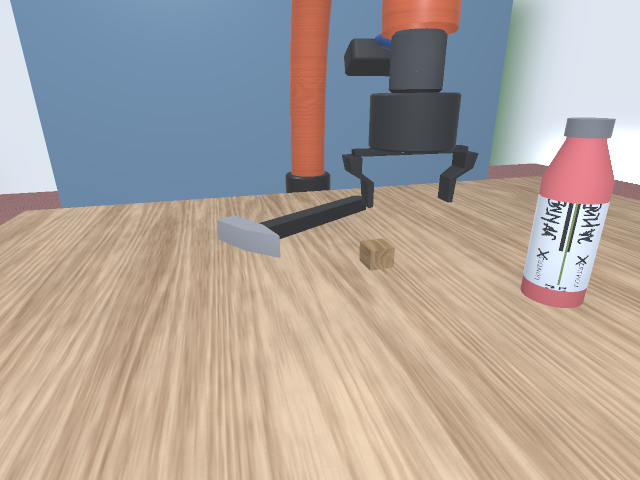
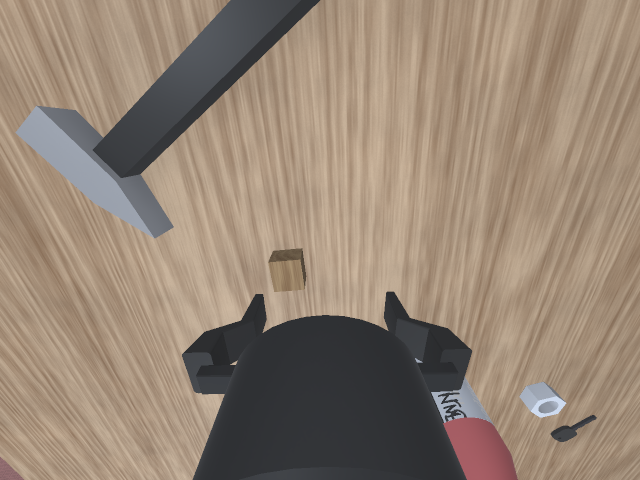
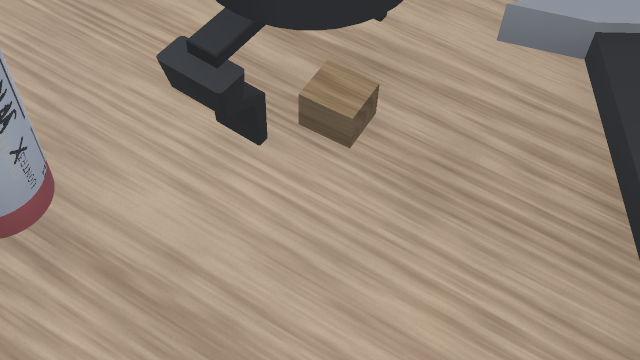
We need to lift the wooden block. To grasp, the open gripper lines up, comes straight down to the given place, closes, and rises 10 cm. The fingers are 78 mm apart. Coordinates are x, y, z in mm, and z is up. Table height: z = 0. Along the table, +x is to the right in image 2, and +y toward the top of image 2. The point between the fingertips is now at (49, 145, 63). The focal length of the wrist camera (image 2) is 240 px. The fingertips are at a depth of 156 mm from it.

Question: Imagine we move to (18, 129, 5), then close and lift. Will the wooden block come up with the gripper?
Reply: Yes.

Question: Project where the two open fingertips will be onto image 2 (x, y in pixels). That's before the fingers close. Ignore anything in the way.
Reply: (246, 279) and (332, 278)

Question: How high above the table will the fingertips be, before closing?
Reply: 5 mm

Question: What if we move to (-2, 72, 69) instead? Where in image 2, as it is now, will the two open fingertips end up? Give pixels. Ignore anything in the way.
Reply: (203, 391) and (307, 390)

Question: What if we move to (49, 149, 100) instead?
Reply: (248, 347) and (403, 345)

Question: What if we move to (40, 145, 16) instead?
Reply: (267, 270) and (360, 268)

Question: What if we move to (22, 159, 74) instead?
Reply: (213, 299) and (346, 297)

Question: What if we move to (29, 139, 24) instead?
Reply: (252, 281) and (348, 279)

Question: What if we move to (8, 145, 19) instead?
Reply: (227, 272) and (321, 270)
